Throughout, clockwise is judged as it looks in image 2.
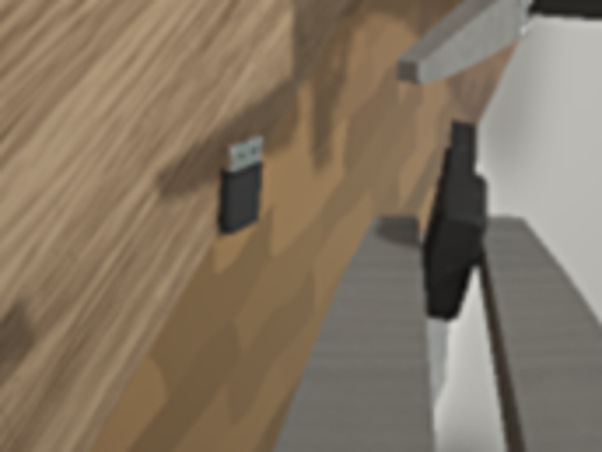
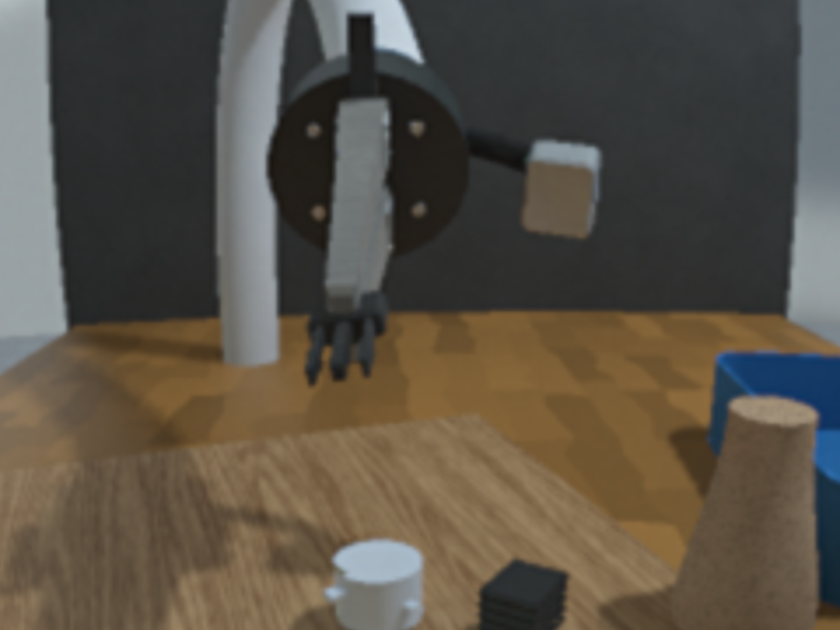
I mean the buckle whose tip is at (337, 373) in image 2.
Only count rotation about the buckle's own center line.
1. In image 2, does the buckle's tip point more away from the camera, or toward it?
toward

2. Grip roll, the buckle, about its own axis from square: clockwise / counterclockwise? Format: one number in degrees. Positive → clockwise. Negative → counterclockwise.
-10

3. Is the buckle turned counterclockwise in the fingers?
yes
